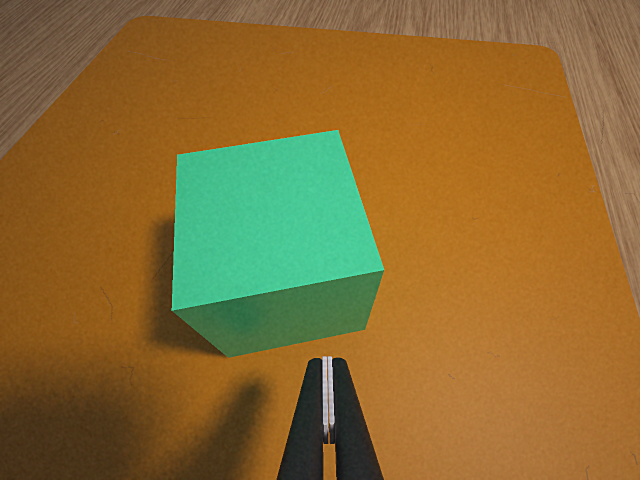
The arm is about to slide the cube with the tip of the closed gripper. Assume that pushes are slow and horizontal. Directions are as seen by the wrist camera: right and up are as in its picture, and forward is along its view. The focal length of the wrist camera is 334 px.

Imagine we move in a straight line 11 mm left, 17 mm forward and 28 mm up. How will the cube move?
It slides along with almost no turn.
